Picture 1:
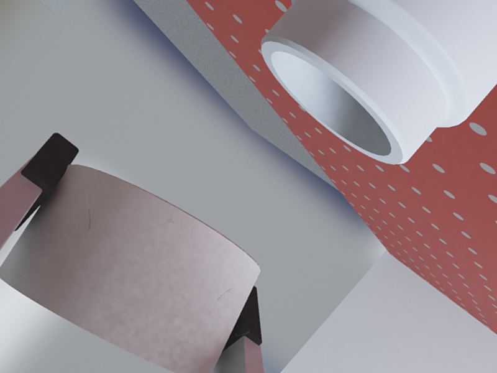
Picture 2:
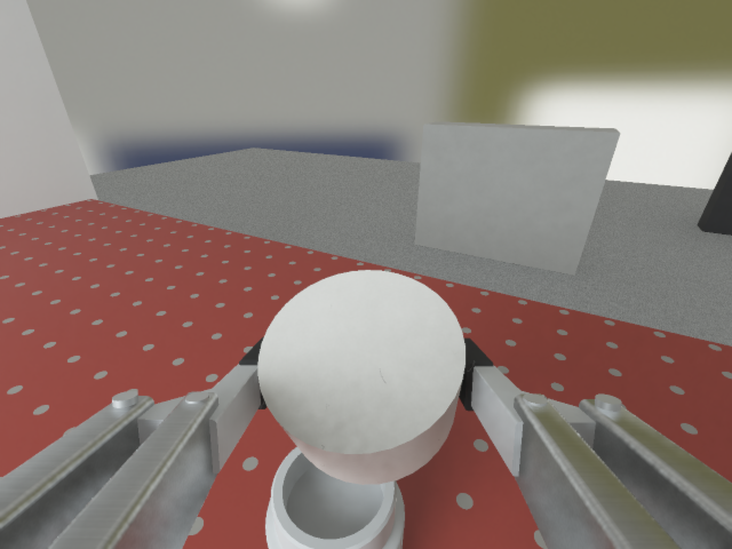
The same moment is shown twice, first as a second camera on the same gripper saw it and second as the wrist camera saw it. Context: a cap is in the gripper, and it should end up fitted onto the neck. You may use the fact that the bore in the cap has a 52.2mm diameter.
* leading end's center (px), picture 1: (164, 222)
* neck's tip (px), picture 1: (328, 105)
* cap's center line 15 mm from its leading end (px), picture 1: (134, 275)
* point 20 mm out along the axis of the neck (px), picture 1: (280, 161)
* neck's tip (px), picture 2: (334, 482)
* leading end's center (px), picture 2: (369, 390)
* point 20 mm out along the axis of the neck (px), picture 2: (332, 450)
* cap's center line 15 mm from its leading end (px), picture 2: (364, 368)
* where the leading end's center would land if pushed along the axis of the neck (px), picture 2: (368, 486)
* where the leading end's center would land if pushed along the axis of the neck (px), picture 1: (296, 69)
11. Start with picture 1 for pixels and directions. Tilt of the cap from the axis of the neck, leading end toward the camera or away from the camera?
away
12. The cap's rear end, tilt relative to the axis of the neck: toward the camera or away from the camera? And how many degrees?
17 deg toward
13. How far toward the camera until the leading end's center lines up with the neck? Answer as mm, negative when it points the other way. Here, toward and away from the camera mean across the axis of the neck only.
-6
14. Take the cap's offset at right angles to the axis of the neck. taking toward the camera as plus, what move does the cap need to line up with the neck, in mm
-6 mm
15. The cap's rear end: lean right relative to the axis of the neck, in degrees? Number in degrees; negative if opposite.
12
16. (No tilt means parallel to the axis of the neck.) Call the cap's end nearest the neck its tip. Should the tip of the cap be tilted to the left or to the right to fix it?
The tip should be tilted to the right.
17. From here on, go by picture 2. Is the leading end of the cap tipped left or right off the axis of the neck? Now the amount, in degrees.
8 deg right
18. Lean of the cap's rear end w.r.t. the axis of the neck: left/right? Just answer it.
left
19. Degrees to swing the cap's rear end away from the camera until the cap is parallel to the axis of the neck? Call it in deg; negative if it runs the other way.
20
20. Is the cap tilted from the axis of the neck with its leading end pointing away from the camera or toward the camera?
away
